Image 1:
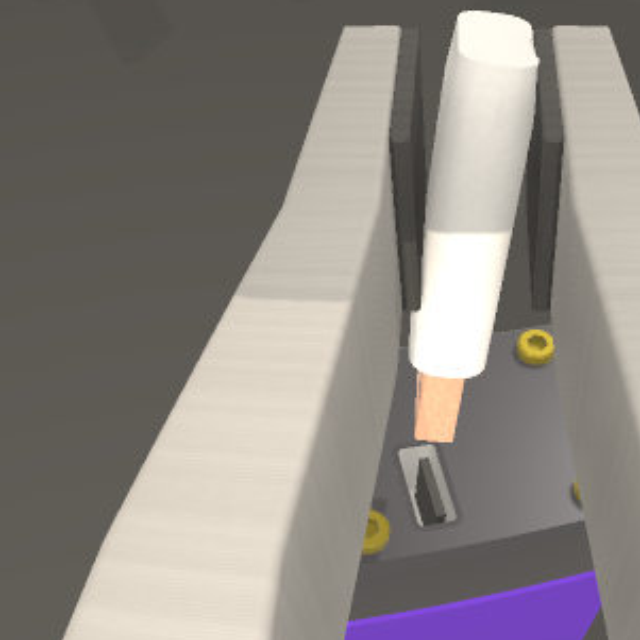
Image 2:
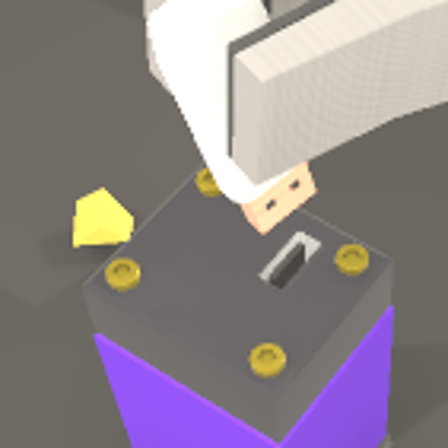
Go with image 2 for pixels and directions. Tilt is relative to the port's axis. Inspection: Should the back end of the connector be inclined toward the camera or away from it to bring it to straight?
The back end should be inclined 4° away from the camera.
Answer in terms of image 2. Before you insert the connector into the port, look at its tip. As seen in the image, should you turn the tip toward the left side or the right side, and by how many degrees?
The left side, 11 degrees
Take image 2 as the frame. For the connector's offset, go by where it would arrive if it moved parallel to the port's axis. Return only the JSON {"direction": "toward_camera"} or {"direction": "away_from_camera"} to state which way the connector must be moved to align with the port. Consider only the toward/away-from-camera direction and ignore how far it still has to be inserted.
{"direction": "away_from_camera"}
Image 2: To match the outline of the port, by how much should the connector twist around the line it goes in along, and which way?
Anticlockwise, 16°.
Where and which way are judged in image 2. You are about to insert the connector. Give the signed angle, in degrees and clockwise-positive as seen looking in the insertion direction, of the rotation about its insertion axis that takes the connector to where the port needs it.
-16°
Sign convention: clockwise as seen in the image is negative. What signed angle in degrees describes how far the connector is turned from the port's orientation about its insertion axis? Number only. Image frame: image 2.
-16
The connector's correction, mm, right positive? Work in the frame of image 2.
0.7 mm
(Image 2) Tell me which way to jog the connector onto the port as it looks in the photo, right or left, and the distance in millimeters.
Right, 0.7 millimeters
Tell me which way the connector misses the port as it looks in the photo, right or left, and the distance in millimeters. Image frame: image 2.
Left, 0.7 millimeters
